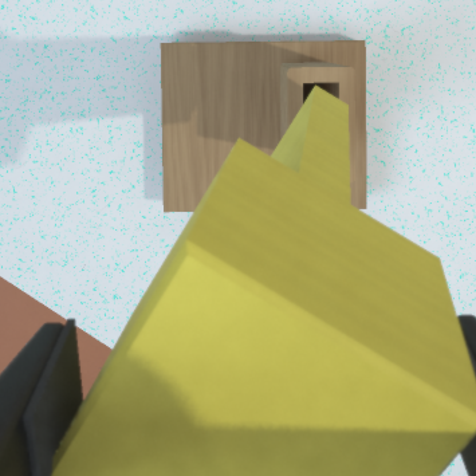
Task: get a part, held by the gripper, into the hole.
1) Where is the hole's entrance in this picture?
(321, 125)
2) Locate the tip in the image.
(308, 131)
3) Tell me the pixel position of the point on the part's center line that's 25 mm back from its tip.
(303, 160)
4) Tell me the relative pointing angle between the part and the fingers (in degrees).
8
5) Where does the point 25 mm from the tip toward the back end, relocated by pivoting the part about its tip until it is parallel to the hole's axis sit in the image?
(315, 144)
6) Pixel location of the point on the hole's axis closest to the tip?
(326, 130)
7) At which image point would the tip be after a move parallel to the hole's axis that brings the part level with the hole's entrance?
(304, 126)
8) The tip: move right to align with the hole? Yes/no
Yes
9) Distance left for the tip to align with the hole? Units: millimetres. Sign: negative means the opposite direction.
-6
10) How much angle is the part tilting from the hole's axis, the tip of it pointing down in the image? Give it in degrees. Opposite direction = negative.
-10
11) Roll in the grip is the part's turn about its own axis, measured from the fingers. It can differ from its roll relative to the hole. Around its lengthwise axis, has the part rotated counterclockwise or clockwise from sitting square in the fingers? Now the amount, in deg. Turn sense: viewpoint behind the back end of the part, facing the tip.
31° clockwise
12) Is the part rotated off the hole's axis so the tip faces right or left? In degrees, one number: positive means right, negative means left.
8
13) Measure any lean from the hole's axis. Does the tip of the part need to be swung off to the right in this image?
No.
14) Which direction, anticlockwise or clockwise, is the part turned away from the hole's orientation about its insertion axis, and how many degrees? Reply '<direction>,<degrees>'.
clockwise,31
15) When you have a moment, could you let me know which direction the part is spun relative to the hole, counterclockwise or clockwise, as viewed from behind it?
Clockwise
